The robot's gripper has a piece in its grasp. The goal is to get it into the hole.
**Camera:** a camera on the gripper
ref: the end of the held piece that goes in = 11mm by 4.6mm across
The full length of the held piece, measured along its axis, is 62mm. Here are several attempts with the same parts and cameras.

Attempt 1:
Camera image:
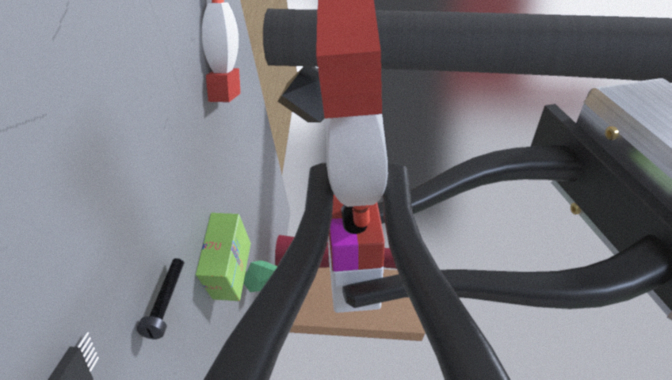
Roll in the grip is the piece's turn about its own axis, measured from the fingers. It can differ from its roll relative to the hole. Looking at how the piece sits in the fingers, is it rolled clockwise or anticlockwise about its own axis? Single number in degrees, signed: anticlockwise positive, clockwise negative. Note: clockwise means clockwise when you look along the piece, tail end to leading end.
+3

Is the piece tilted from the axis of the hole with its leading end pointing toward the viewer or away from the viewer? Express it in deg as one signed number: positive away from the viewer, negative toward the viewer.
+5

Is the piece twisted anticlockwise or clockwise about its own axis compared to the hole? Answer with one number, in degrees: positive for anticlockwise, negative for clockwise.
-4

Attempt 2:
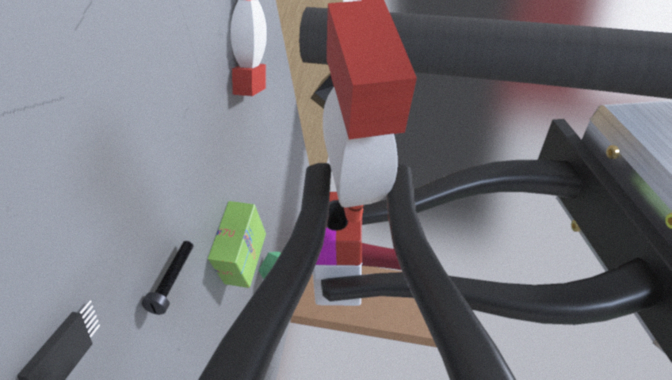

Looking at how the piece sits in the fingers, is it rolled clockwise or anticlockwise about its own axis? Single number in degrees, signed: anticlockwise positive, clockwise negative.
+13

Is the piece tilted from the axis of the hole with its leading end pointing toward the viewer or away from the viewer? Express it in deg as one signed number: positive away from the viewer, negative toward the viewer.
+13

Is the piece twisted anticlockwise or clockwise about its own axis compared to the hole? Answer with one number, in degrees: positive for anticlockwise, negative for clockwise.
+13

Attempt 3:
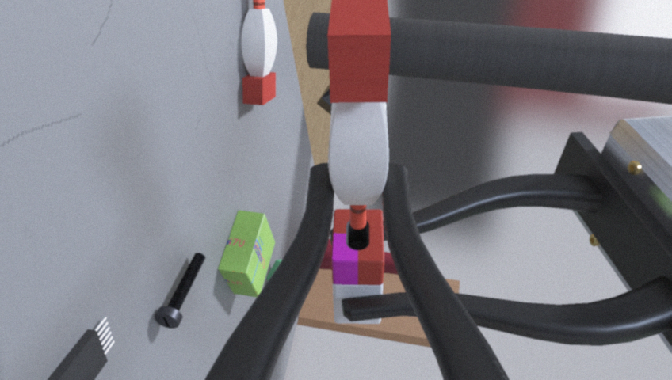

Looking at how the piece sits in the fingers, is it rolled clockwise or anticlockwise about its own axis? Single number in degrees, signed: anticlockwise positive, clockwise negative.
0

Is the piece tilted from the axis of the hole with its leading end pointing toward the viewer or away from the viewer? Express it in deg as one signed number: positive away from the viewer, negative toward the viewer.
0

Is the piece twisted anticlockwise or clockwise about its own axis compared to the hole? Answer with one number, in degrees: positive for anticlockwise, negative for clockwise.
0

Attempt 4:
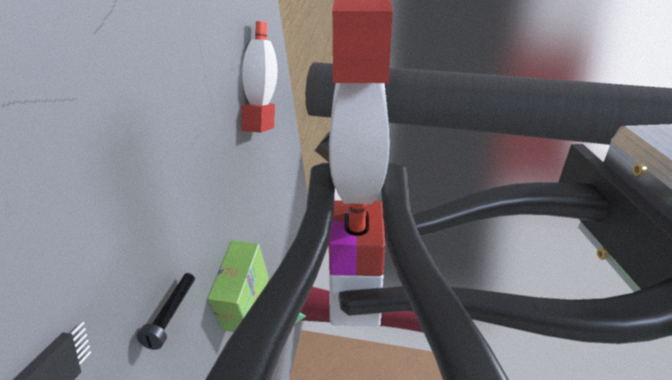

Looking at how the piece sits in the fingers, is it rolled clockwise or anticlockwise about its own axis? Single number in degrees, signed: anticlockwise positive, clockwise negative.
0

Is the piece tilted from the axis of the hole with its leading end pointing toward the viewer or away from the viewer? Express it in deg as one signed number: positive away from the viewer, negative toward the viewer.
0

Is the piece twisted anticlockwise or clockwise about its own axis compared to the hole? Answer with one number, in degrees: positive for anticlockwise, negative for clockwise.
0
